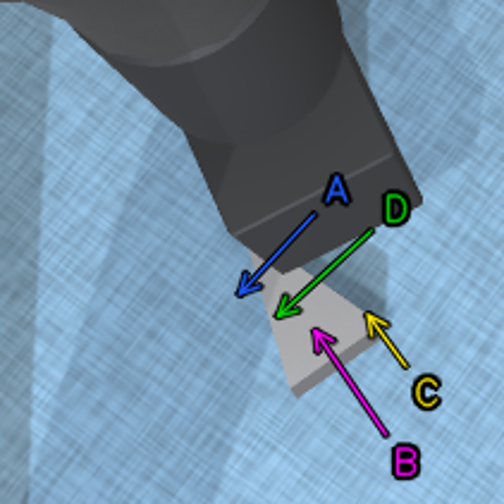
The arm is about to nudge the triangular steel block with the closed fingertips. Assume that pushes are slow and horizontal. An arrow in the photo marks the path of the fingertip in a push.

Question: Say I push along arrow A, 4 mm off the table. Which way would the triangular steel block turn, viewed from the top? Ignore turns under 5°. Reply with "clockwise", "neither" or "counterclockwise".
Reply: counterclockwise
